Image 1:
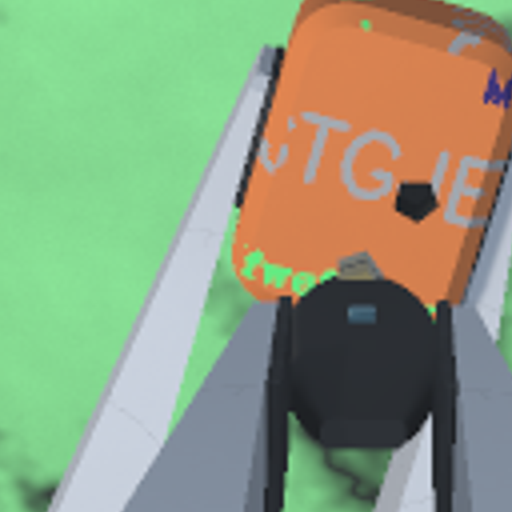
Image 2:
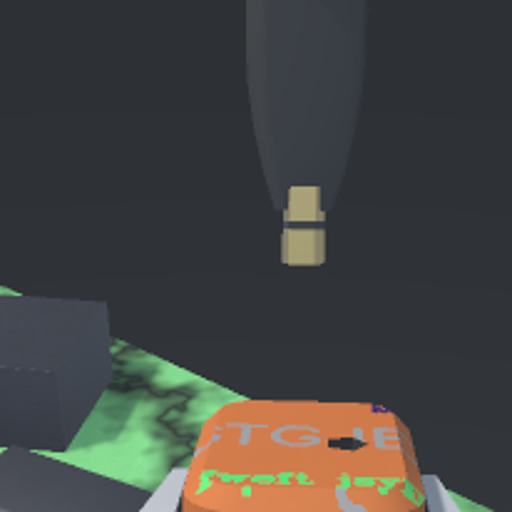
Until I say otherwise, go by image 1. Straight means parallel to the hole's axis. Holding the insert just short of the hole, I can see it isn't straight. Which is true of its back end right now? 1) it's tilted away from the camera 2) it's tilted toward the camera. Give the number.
2
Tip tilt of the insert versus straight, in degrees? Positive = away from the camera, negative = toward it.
+7°
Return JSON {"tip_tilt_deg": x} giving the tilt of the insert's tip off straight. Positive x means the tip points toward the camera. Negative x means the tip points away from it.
{"tip_tilt_deg": -7}
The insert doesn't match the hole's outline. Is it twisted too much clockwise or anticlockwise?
anticlockwise
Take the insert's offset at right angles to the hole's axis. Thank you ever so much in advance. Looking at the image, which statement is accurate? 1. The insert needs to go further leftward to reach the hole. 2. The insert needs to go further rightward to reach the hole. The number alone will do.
2
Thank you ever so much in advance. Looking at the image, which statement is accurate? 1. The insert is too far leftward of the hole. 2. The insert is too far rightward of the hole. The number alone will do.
1
